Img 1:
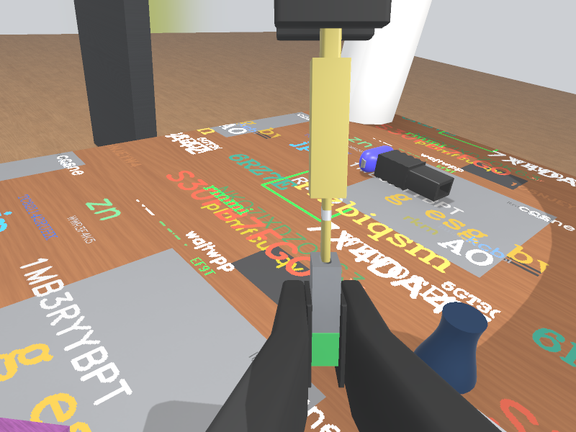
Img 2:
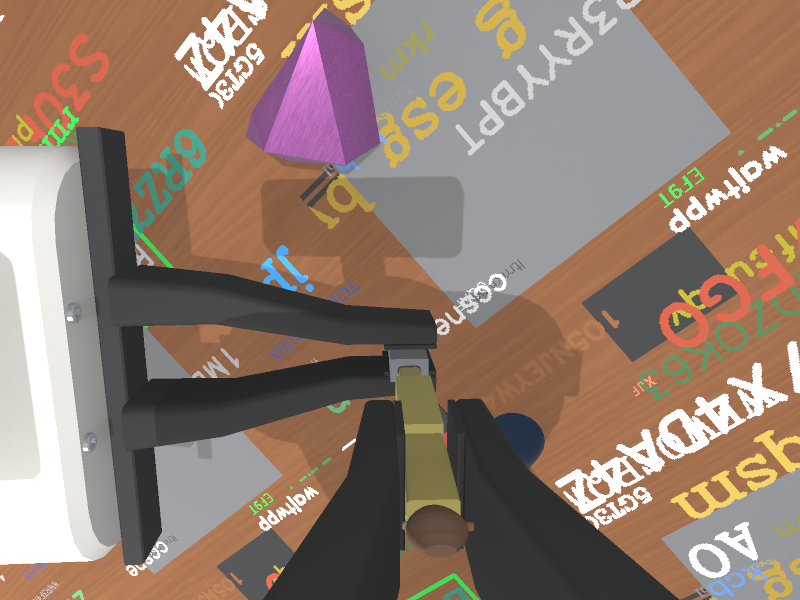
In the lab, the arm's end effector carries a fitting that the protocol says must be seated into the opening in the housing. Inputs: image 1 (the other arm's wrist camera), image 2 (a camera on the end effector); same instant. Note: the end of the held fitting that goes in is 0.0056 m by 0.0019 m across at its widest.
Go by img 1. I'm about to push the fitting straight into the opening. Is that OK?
Yes. It's lined up and straight, so slide it straight in.
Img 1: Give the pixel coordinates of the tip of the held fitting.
[325, 258]
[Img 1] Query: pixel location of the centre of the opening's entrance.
[325, 259]
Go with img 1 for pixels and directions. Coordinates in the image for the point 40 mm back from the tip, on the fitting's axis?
[329, 70]
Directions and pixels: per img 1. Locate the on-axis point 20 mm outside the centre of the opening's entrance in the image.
[327, 170]
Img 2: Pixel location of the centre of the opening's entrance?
[409, 370]
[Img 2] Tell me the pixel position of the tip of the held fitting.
[409, 370]
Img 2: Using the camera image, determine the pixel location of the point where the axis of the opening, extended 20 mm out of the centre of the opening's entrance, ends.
[414, 399]
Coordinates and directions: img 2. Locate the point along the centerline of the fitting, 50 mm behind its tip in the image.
[425, 462]
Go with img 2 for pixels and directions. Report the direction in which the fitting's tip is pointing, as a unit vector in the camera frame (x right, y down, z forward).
[-0.04, -0.21, 0.98]
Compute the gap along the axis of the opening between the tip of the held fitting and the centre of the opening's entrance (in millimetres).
0 mm
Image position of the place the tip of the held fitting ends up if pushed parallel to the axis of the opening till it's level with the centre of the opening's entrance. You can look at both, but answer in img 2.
[409, 370]
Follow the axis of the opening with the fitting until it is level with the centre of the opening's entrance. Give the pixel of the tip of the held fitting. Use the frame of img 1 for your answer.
[325, 259]
